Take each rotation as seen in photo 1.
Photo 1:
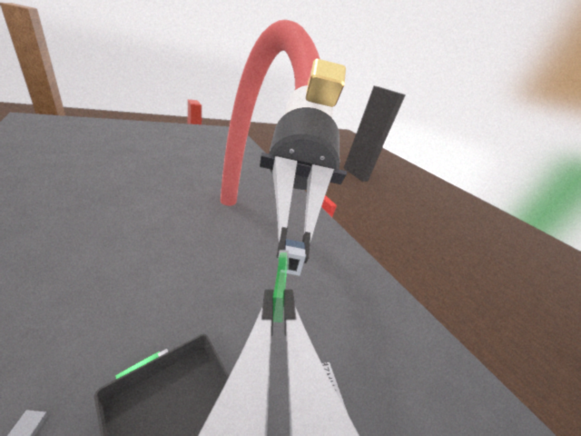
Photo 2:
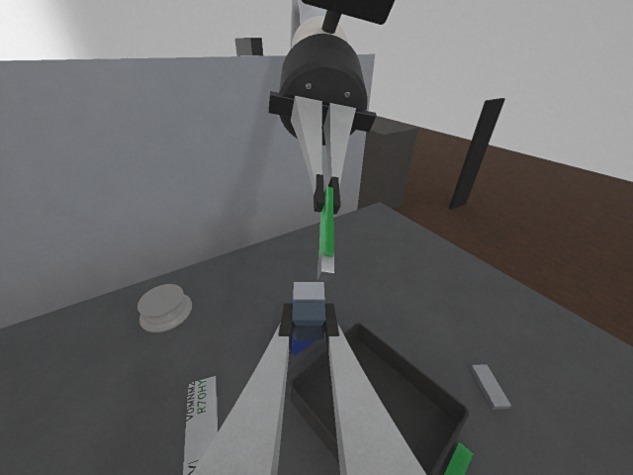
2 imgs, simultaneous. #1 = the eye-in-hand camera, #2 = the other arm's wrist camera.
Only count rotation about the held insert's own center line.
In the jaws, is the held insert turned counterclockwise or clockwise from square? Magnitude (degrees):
0 degrees
